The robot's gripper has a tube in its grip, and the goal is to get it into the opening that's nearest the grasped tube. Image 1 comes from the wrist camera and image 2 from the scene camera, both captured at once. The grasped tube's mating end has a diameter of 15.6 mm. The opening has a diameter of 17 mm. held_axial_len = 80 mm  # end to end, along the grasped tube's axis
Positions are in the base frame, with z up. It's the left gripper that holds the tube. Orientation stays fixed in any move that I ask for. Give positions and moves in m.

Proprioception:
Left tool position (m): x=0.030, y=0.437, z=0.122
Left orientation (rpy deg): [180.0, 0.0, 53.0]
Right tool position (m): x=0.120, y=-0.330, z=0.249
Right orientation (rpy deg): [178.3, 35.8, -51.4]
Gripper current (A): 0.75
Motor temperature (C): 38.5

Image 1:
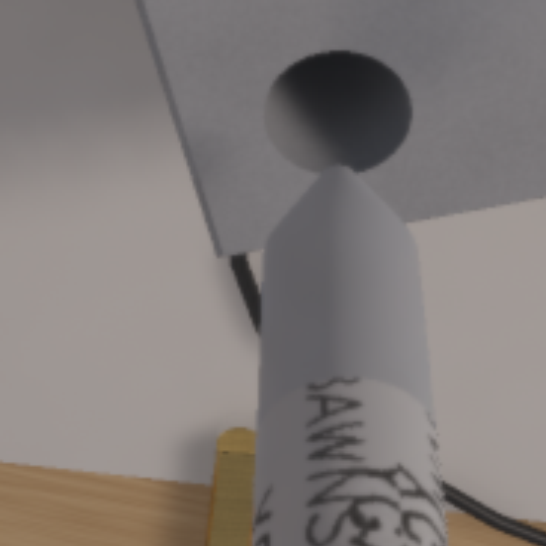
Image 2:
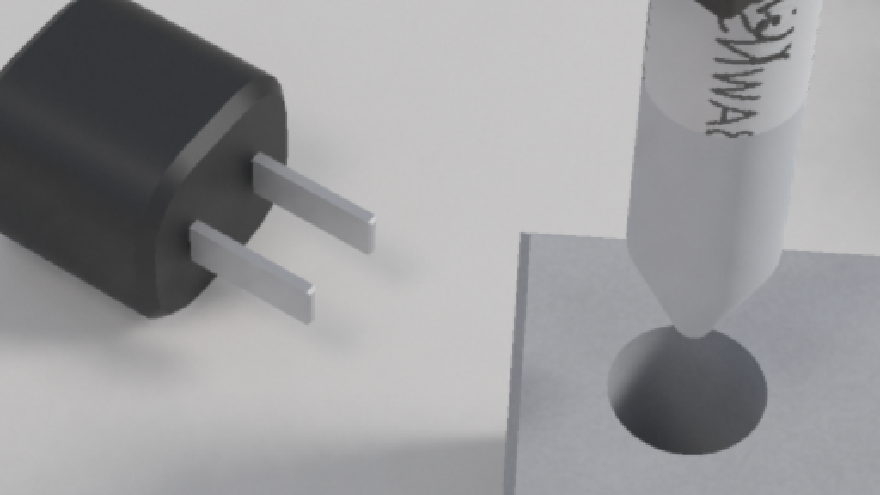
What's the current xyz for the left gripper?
x=0.030, y=0.437, z=0.122

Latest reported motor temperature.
38.5 C

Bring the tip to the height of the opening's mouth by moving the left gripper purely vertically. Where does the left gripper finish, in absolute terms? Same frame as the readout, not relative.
x=0.030, y=0.437, z=0.110
